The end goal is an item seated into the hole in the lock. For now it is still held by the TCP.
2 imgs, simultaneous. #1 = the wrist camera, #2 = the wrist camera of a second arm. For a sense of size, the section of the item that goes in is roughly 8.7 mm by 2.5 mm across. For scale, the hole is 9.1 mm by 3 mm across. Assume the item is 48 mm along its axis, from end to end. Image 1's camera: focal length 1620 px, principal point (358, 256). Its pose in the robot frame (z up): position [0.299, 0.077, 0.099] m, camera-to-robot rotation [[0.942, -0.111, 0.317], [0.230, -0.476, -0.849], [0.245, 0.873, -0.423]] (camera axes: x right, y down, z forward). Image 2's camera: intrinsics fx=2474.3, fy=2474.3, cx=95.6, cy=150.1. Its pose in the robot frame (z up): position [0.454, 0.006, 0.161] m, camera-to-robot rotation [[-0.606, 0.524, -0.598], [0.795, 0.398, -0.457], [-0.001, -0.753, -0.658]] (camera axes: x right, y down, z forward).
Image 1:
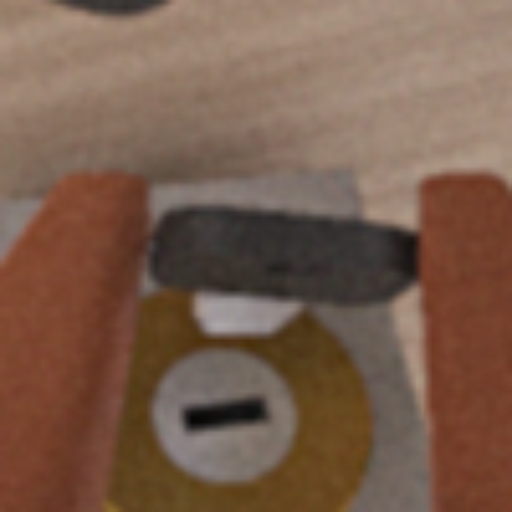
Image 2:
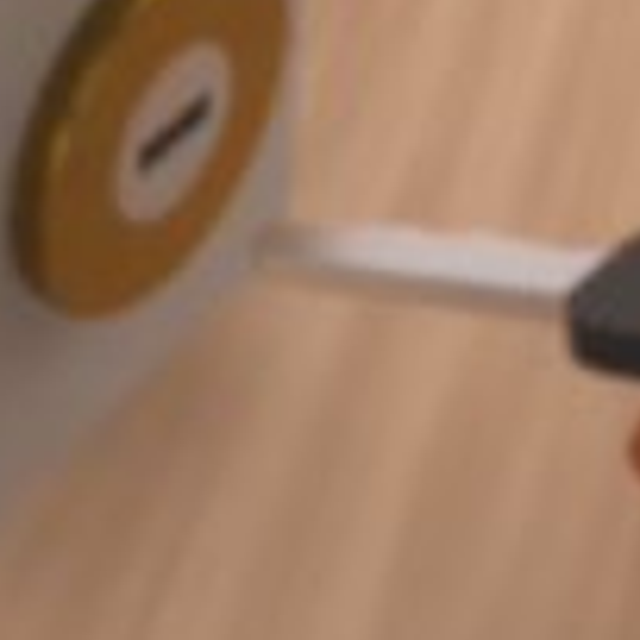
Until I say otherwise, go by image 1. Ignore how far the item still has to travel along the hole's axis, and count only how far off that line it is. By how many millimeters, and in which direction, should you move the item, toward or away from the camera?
6 mm toward the camera

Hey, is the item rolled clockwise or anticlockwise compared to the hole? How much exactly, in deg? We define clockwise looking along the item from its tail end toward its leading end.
Clockwise, 14.2°

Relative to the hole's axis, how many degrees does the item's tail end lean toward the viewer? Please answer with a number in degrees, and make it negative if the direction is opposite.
18.7

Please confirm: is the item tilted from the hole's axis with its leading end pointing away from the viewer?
Yes

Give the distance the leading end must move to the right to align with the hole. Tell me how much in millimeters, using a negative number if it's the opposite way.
4

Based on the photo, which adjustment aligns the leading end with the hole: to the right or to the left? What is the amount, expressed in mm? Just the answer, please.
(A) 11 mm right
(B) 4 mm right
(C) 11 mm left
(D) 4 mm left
B
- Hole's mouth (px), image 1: (225, 414)
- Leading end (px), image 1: (224, 320)
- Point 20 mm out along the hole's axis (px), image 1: (259, 330)
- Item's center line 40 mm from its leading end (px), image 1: (286, 254)
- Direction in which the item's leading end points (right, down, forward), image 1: [-0.20, 0.16, 0.97]
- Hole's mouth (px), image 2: (173, 132)
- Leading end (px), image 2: (260, 243)
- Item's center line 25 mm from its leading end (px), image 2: (563, 282)
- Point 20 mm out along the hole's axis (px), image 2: (398, 242)
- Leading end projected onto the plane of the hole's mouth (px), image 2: (172, 199)
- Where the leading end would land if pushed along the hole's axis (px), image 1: (211, 355)

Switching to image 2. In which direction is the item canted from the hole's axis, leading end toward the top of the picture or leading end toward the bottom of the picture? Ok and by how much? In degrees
Down, 16.6°
